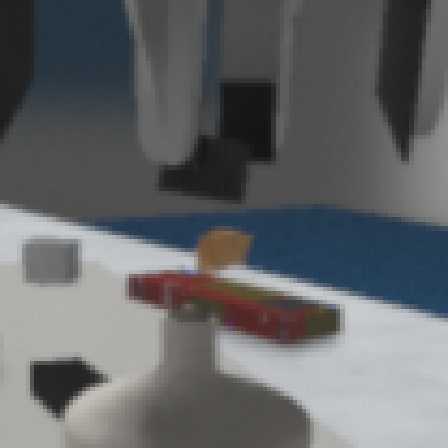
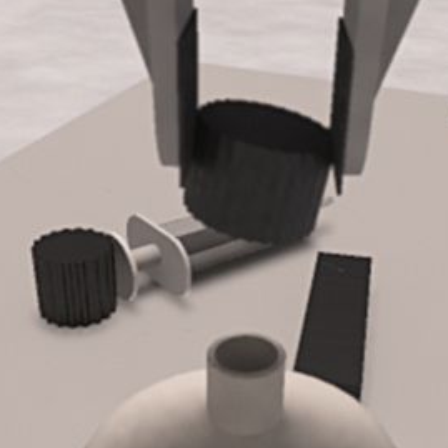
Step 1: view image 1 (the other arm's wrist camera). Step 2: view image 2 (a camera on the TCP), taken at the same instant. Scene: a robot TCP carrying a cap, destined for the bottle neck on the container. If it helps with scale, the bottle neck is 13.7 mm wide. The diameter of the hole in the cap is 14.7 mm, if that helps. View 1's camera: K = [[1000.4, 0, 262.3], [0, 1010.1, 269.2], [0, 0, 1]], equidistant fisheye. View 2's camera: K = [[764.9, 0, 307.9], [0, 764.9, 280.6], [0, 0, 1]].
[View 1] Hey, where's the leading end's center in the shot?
(200, 196)
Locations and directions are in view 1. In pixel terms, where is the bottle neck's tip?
(189, 313)
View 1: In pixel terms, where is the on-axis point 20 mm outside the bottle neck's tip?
(192, 230)
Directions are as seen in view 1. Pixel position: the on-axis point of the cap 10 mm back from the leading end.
(207, 154)
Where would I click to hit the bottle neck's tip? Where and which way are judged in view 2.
(246, 353)
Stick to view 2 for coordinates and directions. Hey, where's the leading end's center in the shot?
(249, 210)
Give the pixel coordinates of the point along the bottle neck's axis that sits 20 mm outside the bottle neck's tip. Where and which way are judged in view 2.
(249, 250)
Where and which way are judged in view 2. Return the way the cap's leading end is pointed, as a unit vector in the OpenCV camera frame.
[-0.23, 0.85, 0.48]
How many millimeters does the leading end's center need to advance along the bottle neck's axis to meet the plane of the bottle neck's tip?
28.4 mm
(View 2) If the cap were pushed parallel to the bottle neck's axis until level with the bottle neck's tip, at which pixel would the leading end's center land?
(245, 363)
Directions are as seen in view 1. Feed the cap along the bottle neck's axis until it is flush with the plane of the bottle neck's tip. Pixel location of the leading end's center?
(196, 316)
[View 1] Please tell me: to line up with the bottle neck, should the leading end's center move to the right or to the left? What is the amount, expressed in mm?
left, 1.6 mm
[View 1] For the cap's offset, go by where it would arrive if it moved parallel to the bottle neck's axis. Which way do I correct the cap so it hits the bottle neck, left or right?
left
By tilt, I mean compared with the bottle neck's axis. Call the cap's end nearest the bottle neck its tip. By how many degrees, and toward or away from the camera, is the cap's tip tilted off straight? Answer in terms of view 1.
6 degrees, toward the camera.
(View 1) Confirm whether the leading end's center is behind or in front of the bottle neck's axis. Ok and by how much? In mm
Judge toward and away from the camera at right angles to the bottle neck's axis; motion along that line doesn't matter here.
in front, 2.4 mm
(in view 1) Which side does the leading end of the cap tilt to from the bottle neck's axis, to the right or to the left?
left
